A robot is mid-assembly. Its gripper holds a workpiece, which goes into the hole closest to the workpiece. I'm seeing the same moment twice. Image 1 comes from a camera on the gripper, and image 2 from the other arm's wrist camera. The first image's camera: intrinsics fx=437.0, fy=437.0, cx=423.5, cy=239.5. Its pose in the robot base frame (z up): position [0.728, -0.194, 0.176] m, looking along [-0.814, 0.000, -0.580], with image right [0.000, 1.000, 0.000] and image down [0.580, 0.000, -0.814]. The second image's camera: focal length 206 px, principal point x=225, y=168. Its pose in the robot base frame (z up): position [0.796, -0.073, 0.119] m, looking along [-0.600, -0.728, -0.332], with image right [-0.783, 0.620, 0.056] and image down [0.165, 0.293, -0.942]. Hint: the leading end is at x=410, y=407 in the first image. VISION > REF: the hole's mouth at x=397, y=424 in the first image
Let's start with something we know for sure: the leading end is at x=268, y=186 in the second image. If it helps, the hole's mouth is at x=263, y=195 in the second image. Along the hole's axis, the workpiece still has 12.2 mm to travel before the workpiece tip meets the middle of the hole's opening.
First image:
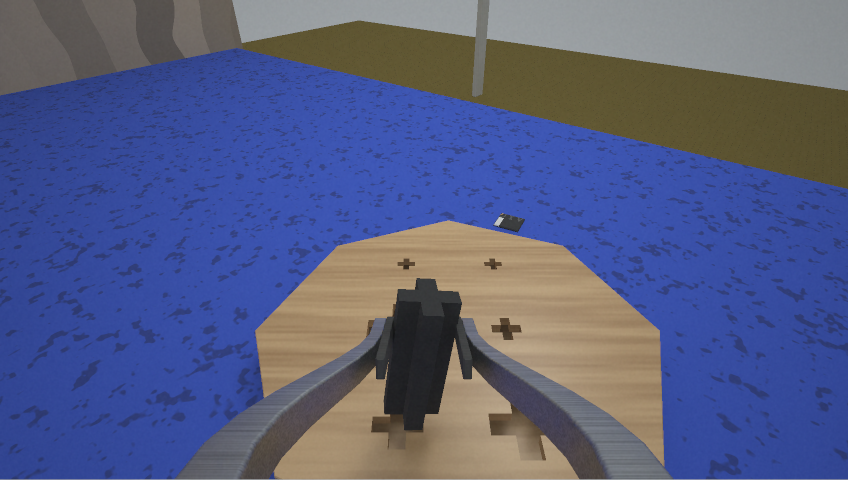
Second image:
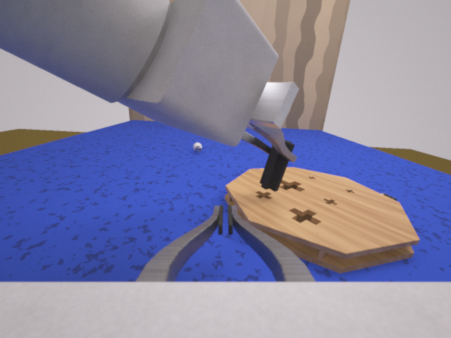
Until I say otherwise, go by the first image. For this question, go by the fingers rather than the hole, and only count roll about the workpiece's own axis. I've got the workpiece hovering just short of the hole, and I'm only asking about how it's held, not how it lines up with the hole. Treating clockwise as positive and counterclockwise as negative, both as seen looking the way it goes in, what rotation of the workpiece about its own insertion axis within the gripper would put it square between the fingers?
7°
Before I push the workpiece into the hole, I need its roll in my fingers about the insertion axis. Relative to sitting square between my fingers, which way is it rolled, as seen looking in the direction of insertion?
Counterclockwise
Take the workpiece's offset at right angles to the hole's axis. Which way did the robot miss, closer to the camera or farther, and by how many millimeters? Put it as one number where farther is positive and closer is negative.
-1.0 mm
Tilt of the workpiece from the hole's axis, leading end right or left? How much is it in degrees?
8 degrees left
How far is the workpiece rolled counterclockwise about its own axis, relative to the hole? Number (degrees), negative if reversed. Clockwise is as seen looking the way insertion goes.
6
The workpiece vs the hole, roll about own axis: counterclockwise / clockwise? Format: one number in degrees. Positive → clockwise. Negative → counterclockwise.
-6
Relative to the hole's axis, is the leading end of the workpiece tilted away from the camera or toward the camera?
toward
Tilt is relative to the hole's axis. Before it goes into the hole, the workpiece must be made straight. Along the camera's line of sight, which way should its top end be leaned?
Toward the camera
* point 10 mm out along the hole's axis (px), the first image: x=396, y=409
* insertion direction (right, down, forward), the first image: [0.00, 0.81, 0.58]
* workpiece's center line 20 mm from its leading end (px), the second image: x=274, y=169
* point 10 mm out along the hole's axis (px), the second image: x=264, y=186
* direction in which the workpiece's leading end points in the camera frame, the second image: [-0.24, 0.91, 0.35]
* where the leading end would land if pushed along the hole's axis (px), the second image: x=267, y=197
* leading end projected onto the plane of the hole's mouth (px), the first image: x=411, y=425
